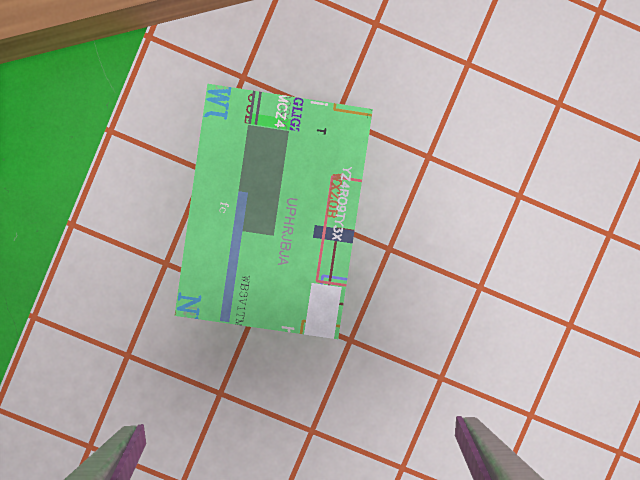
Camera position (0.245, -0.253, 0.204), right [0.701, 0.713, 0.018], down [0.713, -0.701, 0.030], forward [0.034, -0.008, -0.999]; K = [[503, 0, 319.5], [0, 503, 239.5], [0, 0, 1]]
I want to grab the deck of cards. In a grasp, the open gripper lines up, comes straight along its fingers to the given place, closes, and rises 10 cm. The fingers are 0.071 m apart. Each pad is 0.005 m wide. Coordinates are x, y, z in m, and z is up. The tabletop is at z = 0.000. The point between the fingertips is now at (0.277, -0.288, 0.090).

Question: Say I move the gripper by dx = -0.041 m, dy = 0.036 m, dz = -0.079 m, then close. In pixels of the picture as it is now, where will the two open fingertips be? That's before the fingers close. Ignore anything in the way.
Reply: (203, 207) and (388, 204)

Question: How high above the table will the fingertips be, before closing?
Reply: 0.010 m

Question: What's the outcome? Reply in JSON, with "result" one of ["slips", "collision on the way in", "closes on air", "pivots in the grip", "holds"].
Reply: {"result": "collision on the way in"}

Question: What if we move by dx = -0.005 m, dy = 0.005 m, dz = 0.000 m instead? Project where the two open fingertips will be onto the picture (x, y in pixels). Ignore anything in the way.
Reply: (146, 404) and (456, 397)

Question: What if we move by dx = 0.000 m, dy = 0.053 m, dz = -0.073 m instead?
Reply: (311, 252) and (500, 249)
